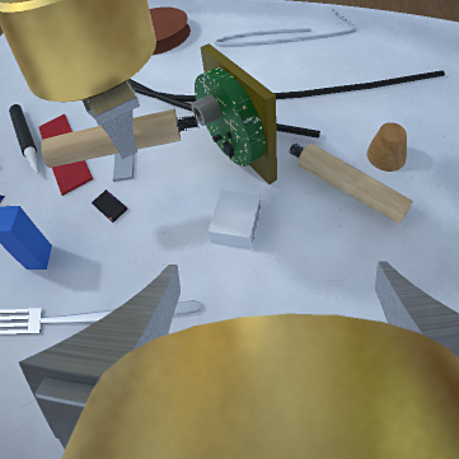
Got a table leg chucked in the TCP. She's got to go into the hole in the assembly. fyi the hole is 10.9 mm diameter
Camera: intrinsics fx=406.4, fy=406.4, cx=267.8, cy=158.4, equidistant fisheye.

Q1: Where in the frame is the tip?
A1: (197,120)
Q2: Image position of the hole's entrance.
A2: (197,114)
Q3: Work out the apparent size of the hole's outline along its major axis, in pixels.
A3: 15
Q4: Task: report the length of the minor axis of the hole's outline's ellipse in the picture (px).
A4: 5
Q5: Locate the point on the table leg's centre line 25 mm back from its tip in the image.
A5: (158,128)
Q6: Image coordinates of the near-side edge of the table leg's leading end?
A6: (197,120)
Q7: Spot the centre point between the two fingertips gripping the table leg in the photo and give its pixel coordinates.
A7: (123,142)
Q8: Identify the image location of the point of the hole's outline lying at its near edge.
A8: (200,113)
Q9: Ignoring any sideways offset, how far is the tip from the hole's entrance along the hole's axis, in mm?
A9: 11 mm
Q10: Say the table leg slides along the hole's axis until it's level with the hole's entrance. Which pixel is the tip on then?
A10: (213,112)
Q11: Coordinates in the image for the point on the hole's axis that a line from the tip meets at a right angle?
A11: (183,121)
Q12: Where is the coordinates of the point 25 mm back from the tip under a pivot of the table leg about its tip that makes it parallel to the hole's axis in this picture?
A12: (162,139)
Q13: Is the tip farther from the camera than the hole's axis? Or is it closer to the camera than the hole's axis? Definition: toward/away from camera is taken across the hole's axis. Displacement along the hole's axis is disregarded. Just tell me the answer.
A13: Closer
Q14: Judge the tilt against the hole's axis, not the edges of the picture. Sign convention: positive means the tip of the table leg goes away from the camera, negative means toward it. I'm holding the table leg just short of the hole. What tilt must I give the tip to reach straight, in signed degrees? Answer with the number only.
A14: 17
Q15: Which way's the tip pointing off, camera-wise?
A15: Toward the camera.
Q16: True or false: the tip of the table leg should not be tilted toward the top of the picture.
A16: False
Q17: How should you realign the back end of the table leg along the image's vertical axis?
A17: Tilt it down
